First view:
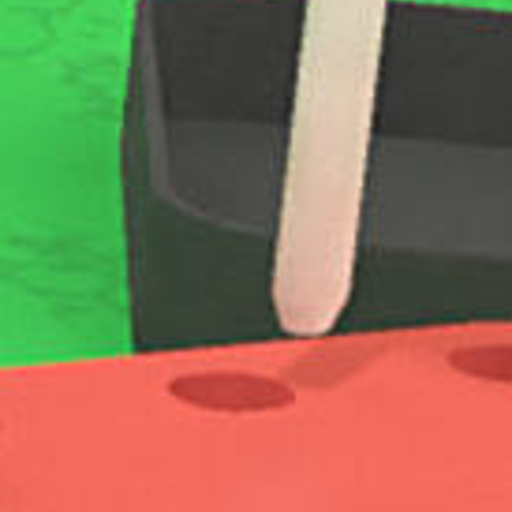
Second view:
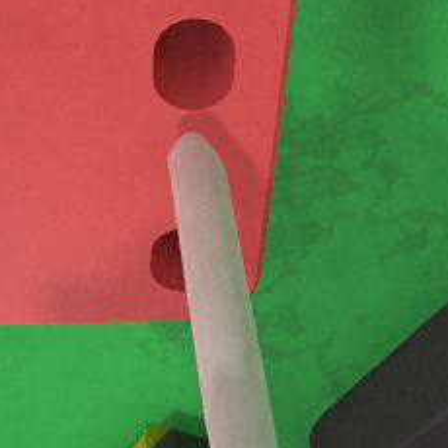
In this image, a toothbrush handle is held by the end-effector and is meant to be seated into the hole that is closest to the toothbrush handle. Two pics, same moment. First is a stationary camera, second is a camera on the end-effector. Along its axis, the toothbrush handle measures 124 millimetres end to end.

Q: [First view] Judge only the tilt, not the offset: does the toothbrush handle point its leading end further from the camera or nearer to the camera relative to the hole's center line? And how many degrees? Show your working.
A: If it were straight, the toothbrush handle would be seen about 71° from end-on
It's seen about 73° from end-on
Its rear end leans 73 - 71 = 2° further from the camera, so its leading end points nearer to the camera
Answer: Nearer, 2°

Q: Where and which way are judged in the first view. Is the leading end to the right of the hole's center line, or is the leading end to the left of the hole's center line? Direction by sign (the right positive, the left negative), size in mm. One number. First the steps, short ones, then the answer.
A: Leading end at (306, 327), hole at (231, 391)
Gap along the axis ≈ 6.9 mm
Pushed straight in, it lands at (298, 385)
Its miss has a component of 65.2 px to the right
Scale that way ≈ 9.06 px/mm
Offset = 65.2 / 9.06 = 7.2 mm
Answer: 7.2

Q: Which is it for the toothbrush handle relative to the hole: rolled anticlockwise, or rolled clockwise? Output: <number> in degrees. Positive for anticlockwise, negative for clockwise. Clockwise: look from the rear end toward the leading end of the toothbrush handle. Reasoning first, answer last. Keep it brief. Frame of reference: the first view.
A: Across its leading end, its midline runs from (289, 323) to (322, 332)
Matched to the hole, that would run from (295, 321) to (316, 333)
So it's rolled about 28° anticlockwise
Answer: 28

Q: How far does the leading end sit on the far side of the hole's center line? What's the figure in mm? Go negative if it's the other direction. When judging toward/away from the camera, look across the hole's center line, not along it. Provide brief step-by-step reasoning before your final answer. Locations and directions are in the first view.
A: The first view: leading end at (306, 327), hole at (231, 391)
The second view: leading end at (194, 148), hole at (194, 66)
Let g be the gap along the axis, d the offset away from the first view's camera, and s the offset to the right in the first view
s ≈ 7.2 mm
In the first view it looks 8.2 mm out along the axis: 0.94 g + 0.34 d = 8.2
In the second view it looks -1.5 mm across the axis (right is positive): 0.71 d - 0.7 s = -1.5
Solving: g = 6.9 mm, d = 5.0 mm
Answer: 5.0

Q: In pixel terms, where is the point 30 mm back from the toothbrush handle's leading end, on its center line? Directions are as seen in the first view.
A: (338, 66)

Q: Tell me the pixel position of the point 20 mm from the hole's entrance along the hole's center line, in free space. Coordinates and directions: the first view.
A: (253, 220)

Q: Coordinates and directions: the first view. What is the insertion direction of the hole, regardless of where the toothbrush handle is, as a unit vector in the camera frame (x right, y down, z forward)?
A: [-0.08, 0.95, 0.29]

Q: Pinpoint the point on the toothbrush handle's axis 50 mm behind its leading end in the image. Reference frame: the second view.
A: (241, 433)

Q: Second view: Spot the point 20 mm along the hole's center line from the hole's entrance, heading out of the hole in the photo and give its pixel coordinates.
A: (206, 159)

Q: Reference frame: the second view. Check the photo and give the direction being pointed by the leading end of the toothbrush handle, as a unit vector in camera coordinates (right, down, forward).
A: [-0.15, -0.81, 0.57]

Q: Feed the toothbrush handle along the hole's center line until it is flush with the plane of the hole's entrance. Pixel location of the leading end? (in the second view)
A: (190, 118)
